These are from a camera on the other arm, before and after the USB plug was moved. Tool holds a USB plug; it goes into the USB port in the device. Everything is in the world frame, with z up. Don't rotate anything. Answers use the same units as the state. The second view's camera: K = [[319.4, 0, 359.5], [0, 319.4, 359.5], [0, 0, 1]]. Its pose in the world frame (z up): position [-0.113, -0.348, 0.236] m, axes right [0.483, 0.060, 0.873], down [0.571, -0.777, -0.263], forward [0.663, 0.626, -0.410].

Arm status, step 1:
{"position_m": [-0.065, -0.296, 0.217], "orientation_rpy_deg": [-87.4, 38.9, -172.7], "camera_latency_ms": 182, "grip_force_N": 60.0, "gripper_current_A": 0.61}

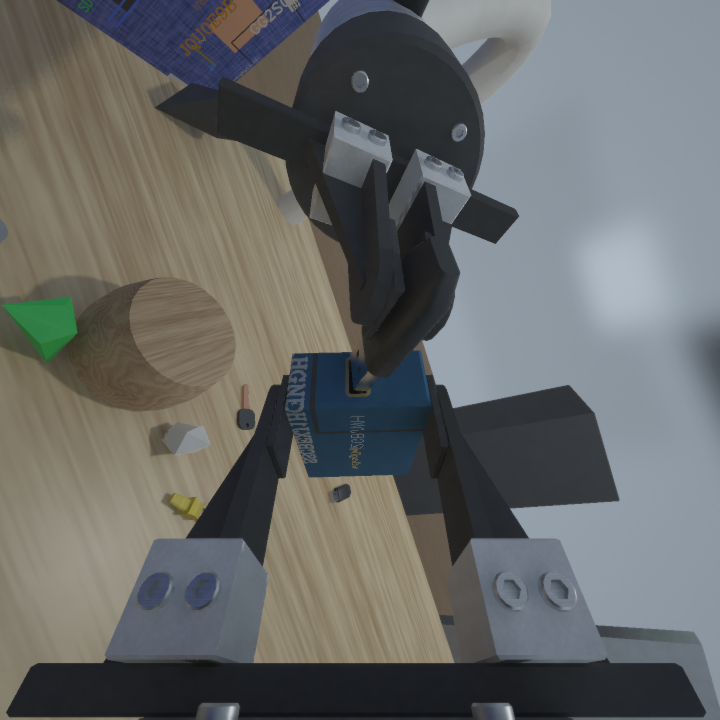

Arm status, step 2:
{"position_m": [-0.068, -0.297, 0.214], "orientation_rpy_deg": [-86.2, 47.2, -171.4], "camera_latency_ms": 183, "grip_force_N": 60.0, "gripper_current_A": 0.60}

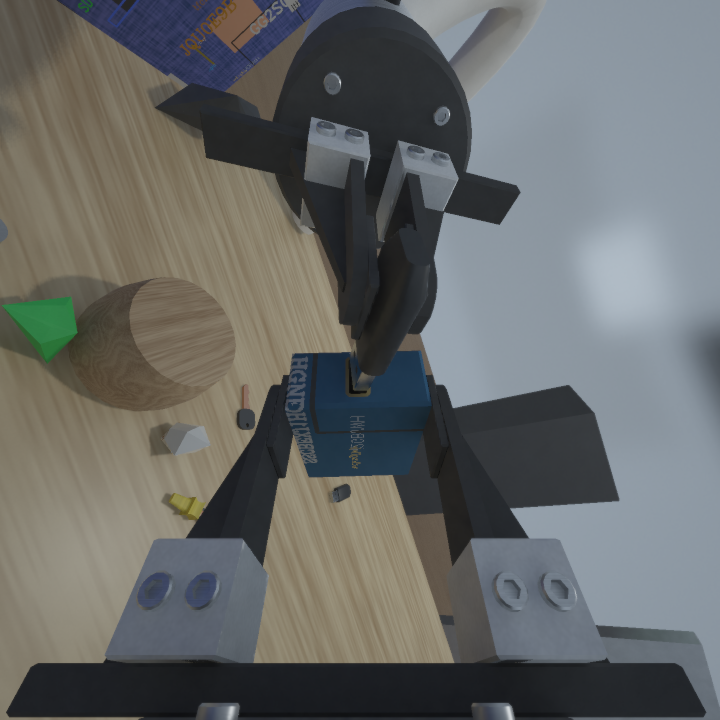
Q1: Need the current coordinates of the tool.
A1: [-0.068, -0.297, 0.214]
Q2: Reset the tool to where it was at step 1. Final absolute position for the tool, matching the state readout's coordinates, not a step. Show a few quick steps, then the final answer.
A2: Now at [-0.068, -0.297, 0.214]
Move by [0.003, 0.001, 0.003]
x: -0.068 + 0.003 = -0.065
y: -0.297 + 0.001 = -0.296
z: 0.214 + 0.003 = 0.217
Answer: [-0.065, -0.296, 0.217]
